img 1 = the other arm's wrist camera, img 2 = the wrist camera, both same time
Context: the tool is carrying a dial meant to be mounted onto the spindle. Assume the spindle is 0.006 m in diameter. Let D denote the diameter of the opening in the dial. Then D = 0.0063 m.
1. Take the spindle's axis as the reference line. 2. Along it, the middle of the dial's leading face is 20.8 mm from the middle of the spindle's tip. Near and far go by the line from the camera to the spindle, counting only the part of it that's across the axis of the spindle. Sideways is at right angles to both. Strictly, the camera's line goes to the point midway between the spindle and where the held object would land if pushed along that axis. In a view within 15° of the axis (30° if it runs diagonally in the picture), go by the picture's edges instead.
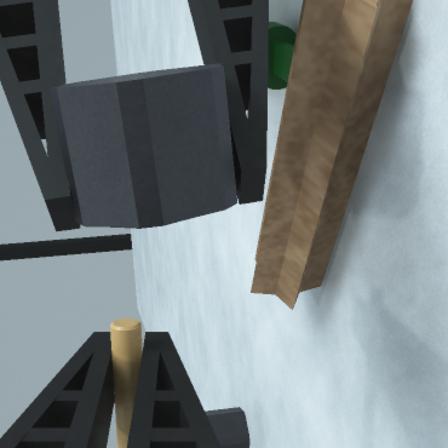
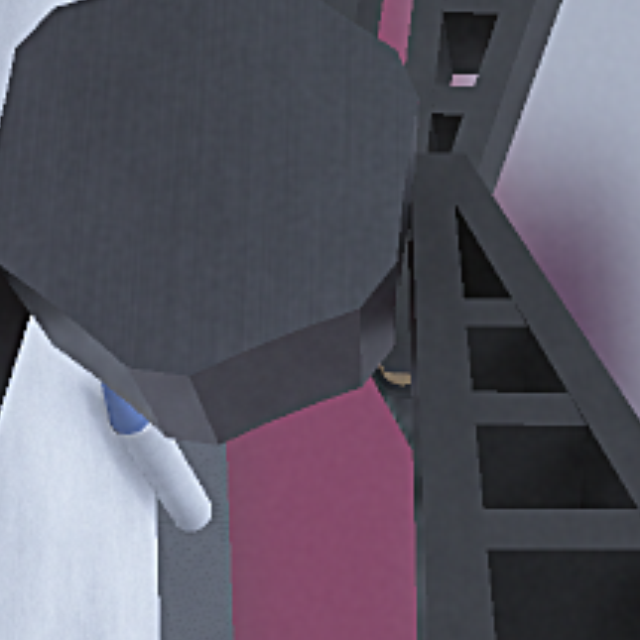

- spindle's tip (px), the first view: (125, 322)
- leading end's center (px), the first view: (158, 206)
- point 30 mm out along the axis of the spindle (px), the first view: (117, 163)
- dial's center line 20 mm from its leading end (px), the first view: (142, 97)
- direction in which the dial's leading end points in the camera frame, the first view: [0.12, 0.92, 0.37]
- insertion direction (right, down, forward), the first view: [0.01, 0.94, 0.34]
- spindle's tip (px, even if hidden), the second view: (346, 236)
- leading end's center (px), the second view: (227, 253)
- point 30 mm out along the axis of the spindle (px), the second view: (297, 128)
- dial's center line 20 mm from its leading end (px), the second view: (205, 170)
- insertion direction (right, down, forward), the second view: [0.11, 0.39, 0.92]
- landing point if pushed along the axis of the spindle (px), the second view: (270, 314)
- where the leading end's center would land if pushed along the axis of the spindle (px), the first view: (161, 307)
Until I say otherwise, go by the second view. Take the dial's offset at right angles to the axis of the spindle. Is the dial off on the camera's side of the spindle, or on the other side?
the camera's side
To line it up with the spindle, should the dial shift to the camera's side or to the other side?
the other side
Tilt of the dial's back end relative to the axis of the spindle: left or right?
right
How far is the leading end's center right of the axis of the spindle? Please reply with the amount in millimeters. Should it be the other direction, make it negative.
-10
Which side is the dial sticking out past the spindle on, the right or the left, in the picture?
left
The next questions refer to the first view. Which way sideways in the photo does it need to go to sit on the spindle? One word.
left
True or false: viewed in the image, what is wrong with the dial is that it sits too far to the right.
True
